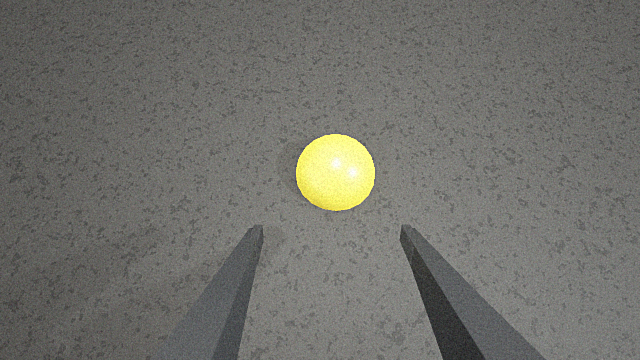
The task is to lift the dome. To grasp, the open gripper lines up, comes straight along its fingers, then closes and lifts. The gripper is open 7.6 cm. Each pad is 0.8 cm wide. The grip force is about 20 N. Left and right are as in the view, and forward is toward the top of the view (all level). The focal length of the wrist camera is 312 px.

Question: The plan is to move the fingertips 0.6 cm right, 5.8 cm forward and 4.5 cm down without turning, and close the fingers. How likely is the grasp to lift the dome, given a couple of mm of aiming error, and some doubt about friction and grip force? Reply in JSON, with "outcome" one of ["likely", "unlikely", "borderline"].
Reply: {"outcome": "unlikely"}

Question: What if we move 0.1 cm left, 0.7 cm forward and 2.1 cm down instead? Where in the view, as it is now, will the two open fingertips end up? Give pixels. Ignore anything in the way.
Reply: [267, 231] and [388, 231]

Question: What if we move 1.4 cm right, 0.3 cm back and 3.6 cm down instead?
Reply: [292, 252] and [408, 252]

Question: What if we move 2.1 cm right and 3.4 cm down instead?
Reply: [303, 247] and [420, 247]

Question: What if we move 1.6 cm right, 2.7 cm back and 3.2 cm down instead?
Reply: [293, 290] and [417, 289]

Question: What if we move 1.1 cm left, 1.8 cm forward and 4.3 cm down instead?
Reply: [259, 224] and [367, 224]

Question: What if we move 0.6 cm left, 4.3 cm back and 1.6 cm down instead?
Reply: [250, 319] and [391, 318]

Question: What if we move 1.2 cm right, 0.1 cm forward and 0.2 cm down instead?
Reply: [284, 232] and [419, 232]
